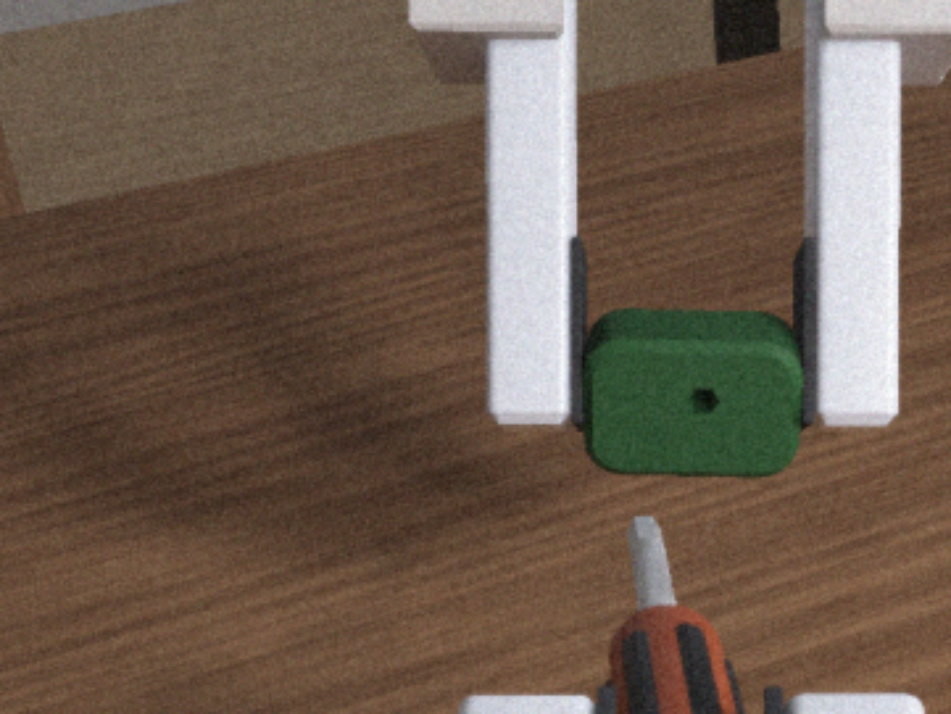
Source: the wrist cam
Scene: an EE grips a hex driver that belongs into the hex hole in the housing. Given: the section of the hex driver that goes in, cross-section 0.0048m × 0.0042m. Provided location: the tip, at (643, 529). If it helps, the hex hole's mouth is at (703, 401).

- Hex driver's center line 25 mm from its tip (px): (654, 592)
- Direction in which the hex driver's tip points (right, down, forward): [-0.08, -0.37, 0.92]
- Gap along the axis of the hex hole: 4.18 cm
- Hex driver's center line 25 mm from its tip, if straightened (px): (640, 614)
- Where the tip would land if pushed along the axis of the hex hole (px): (647, 415)
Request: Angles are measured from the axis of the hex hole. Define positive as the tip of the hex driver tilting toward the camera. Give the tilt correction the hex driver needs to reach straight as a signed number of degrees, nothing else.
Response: 7
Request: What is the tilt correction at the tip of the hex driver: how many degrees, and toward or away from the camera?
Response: 7° toward the camera
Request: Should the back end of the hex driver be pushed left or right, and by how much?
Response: Left, 4°
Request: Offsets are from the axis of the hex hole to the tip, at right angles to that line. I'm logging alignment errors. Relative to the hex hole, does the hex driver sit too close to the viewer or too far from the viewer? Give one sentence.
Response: It sits too far from the viewer.
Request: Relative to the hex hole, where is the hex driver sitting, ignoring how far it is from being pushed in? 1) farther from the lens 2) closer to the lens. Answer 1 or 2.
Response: 1
